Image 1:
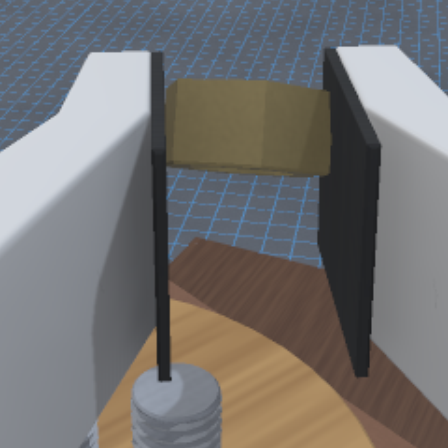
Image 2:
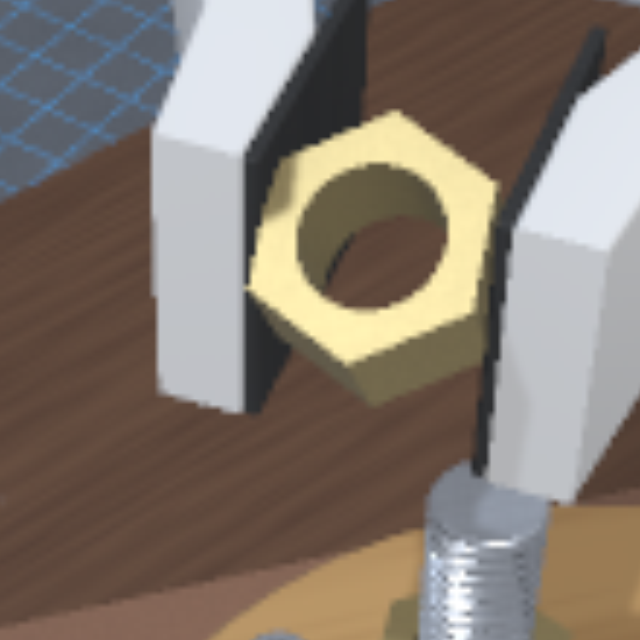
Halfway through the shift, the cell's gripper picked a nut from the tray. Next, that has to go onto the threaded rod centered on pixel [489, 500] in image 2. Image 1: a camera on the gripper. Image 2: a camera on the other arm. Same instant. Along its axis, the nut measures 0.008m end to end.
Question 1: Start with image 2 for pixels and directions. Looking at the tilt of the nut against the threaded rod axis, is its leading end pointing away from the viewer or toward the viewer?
Away

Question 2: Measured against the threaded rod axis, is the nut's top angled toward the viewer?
Yes

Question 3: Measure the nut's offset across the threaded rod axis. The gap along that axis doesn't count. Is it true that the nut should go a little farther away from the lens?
Yes

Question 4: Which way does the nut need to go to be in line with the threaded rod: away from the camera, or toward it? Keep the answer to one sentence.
It needs to go away from the camera.

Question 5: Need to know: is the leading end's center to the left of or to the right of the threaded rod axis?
Left

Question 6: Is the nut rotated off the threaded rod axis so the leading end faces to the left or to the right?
Right

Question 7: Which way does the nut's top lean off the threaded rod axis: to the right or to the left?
Left
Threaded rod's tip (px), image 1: (175, 389)
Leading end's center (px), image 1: (242, 171)
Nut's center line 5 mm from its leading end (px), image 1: (245, 123)
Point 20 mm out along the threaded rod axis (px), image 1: (172, 224)
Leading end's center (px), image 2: (396, 286)
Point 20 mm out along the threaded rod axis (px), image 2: (510, 307)
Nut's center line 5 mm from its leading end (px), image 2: (382, 257)
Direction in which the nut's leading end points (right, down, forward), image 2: [0.19, 0.16, 0.97]
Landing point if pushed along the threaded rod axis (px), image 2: (383, 515)
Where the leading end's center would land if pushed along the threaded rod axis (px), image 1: (241, 360)

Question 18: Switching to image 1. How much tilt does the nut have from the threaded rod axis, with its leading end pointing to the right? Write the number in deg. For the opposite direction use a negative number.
-4
